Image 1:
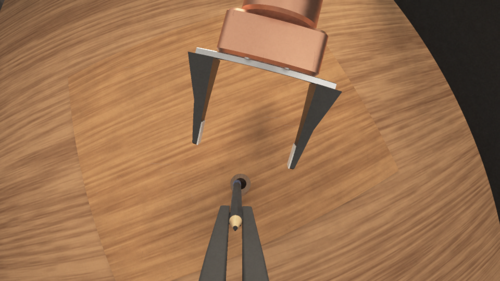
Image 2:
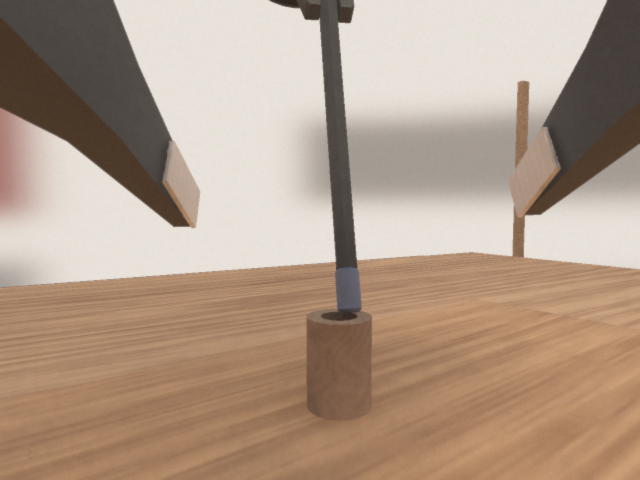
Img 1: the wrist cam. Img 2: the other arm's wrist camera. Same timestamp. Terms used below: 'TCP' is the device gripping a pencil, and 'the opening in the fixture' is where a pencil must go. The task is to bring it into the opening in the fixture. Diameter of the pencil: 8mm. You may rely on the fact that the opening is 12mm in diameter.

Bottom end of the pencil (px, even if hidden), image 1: (237,183)
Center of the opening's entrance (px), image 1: (240,183)
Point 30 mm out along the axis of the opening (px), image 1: (241,179)
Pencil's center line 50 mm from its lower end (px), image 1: (236,192)
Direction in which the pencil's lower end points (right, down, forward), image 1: [-0.04, 0.00, 1.00]
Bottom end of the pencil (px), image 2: (349,312)
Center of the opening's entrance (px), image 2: (339,316)
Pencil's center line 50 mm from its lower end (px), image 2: (339,168)
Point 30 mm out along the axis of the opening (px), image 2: (339,223)
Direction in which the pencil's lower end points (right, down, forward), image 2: [0.06, 0.97, -0.22]
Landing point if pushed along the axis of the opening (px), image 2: (349,315)
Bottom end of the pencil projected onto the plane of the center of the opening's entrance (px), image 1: (237,183)

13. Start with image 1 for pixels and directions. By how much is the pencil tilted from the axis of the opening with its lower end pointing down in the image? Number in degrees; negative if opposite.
-17

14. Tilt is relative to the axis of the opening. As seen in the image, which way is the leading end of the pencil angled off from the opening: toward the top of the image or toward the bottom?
top

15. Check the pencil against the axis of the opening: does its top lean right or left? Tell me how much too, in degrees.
Left, 1°

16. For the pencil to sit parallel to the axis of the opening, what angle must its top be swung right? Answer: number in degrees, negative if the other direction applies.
1

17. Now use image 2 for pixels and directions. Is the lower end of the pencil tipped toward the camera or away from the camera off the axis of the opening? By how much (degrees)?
Toward, 17°

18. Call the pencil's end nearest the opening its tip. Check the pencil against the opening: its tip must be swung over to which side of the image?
Left

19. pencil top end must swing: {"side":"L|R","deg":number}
{"side":"R","deg":4}

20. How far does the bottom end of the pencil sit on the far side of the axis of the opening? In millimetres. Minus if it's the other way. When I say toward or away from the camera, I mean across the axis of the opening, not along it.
0.9
